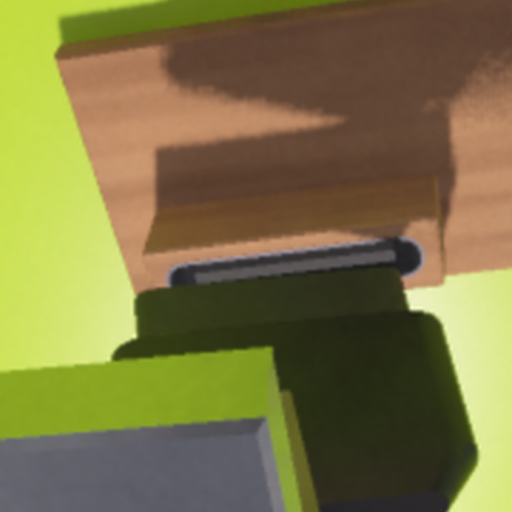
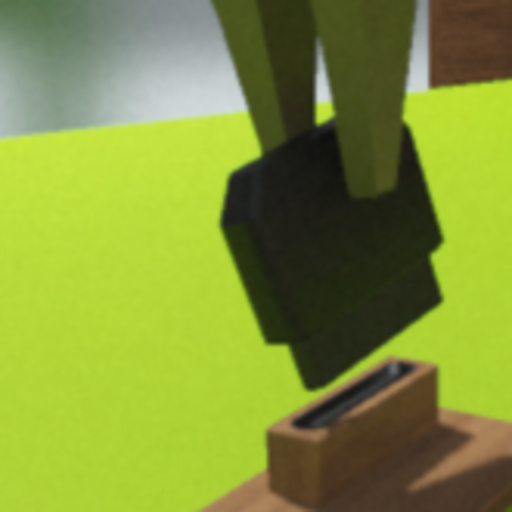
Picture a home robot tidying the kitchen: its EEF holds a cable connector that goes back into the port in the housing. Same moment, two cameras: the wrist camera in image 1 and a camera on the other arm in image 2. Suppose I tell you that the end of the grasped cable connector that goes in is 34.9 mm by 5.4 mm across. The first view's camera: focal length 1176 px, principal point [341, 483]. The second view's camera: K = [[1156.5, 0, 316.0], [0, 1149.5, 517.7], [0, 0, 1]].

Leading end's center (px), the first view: [269, 290]
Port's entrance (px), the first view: [293, 270]
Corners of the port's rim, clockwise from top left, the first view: [166, 267], [416, 237], [421, 273], [177, 301]
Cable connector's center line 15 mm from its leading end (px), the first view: [284, 378]
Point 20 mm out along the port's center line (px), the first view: [281, 358]
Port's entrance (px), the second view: [357, 394]
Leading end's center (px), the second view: [376, 343]
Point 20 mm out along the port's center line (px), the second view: [354, 283]
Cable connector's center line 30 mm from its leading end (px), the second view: [319, 175]
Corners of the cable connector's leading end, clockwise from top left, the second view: [299, 390], [426, 299], [449, 299], [321, 392]
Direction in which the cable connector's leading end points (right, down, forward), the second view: [0.33, 0.83, 0.45]
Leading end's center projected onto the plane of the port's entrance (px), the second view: [377, 393]
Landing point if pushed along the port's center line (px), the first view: [275, 252]
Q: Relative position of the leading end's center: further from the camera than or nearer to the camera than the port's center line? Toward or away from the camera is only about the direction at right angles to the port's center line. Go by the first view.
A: Nearer
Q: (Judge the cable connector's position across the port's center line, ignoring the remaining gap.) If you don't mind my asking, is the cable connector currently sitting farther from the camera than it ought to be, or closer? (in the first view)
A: closer
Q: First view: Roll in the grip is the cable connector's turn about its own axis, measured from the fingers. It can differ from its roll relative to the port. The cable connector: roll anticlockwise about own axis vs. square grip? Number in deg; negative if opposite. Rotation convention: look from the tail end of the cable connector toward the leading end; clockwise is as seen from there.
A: -6
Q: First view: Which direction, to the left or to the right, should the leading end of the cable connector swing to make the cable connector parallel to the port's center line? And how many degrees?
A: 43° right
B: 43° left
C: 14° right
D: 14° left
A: C
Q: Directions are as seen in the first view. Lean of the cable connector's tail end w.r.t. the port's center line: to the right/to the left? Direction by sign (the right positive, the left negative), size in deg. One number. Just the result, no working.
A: 14
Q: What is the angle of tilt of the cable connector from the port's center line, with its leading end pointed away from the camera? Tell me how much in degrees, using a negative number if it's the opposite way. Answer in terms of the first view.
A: -10
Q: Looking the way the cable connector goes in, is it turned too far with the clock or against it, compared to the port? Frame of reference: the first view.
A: With it
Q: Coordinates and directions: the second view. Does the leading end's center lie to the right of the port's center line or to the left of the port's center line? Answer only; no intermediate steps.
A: Right
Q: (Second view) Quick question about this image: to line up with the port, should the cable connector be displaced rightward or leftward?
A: It should be displaced leftward.
